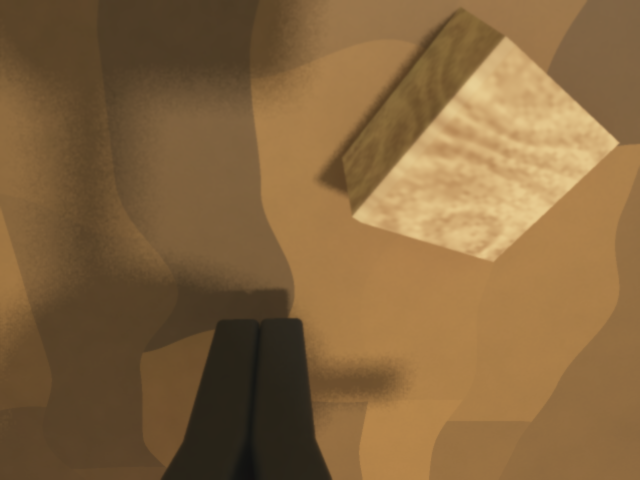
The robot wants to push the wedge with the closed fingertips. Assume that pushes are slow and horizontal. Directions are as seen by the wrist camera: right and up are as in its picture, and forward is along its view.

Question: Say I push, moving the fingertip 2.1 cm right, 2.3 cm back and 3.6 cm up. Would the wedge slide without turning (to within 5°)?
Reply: No.

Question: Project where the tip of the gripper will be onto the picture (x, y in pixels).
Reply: (367, 184)

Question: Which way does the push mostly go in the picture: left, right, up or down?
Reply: up

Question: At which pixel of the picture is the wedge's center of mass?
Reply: (468, 149)

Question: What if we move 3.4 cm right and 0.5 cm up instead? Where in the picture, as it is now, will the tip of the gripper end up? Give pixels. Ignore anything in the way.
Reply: (414, 334)

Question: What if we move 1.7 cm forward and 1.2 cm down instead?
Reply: (269, 390)
